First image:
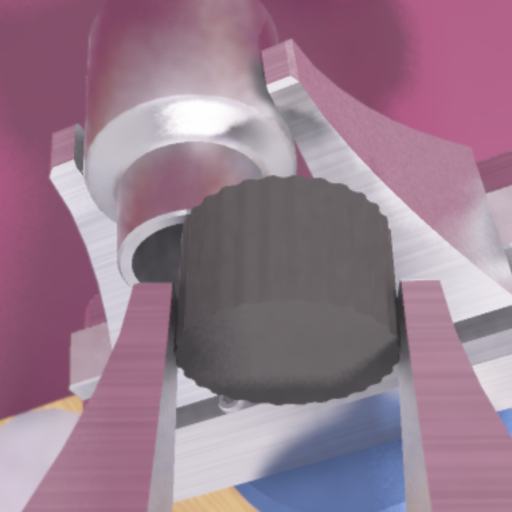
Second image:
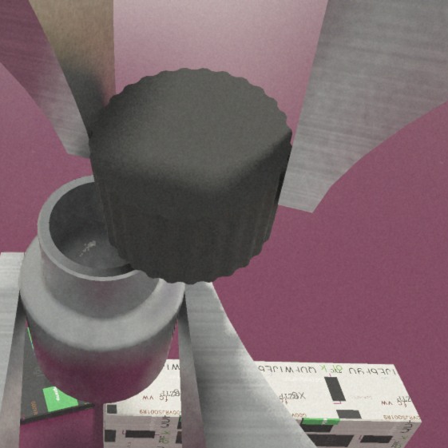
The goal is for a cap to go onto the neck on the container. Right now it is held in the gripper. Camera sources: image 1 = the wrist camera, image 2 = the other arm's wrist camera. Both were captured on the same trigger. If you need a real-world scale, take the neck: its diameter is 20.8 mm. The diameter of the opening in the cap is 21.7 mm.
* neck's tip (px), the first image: (196, 263)
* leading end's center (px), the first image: (286, 239)
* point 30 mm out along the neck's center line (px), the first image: (209, 475)
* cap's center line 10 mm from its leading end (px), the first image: (287, 308)
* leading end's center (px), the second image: (186, 209)
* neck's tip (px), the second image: (102, 222)
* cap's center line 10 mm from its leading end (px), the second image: (187, 168)
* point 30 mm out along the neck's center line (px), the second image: (104, 68)
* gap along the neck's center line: 2.2 mm
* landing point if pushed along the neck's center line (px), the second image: (184, 217)
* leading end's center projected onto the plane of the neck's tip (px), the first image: (284, 226)
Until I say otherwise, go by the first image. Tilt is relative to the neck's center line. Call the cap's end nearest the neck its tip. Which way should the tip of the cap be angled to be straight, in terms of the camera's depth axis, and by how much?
Away from the camera, 4°
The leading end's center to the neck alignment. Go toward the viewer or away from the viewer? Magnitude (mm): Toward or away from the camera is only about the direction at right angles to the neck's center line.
away, 5.8 mm
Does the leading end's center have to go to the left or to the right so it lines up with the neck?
left
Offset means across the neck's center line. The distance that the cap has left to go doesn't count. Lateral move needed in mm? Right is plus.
-11.8 mm
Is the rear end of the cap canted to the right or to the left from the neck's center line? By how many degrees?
left, 6 degrees
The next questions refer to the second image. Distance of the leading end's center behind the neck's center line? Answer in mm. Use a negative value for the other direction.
+2.8
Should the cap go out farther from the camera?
No
